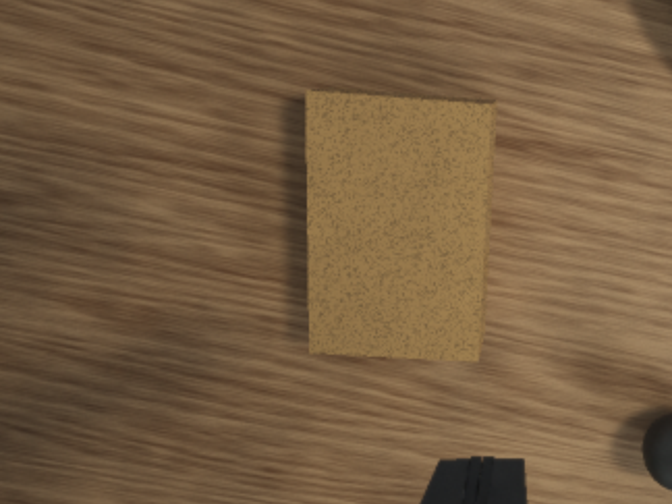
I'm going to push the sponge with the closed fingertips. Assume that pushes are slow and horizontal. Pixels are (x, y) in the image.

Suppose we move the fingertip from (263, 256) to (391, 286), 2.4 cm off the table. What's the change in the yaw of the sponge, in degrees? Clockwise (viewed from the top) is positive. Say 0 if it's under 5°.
-28
